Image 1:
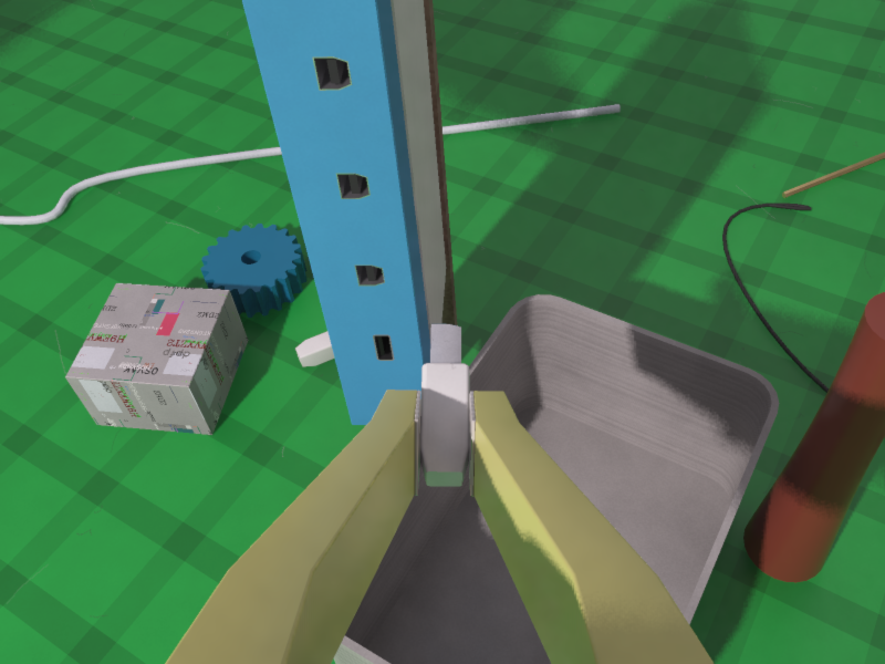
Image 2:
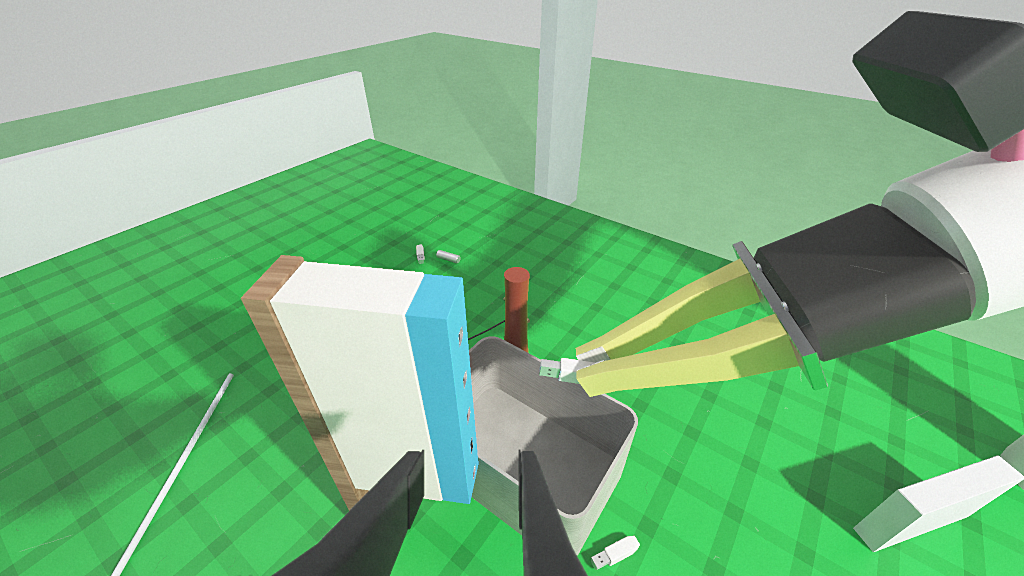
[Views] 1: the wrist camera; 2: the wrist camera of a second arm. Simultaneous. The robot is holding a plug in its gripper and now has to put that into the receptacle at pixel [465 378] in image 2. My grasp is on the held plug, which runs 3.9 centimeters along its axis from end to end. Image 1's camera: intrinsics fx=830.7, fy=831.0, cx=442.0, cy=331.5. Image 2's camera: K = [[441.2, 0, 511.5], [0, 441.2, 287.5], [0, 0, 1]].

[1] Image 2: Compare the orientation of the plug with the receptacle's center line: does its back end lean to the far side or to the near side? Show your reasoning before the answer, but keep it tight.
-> If it were straight, the plug would be seen about 88° from end-on
It's seen about 94° from end-on
Its back end leans 94 - 88 = 6° to the far side, so its tip points to the near side
Answer: far side
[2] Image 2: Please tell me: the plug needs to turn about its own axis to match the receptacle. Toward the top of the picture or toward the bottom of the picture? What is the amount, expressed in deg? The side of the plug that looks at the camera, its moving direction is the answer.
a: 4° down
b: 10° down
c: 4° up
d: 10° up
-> a
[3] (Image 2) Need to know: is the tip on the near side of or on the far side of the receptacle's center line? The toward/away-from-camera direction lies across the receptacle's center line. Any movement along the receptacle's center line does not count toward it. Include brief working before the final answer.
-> Image 2: tip at (540, 366), receptacle at (465, 378)
Image 1: tip at (446, 332), receptacle at (353, 186)
Let g be the gap along the axis, d the offset away from image 2's camera, and s the offset downward in image 2
s ≈ -12.1 mm
In image 2 it looks 44.7 mm out along the axis: 0.98 g + 0.19 d = 44.7
In image 1 it looks 29.1 mm across the axis (right is positive): 0.83 d - 0.55 s = 29.1
Solving: g = 40.4 mm, d = 27.0 mm
Answer: far side
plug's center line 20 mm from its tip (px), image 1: (445, 403)
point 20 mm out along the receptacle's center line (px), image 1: (343, 237)
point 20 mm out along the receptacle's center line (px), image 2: (500, 383)
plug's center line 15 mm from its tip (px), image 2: (564, 369)
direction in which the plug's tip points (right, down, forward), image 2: [-0.99, -0.14, 0.01]
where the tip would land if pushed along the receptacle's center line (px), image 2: (475, 359)
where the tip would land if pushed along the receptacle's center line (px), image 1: (454, 221)
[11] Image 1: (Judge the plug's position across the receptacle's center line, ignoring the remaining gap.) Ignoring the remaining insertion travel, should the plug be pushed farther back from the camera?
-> No.
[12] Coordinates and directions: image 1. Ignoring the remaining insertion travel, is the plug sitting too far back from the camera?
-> Yes.
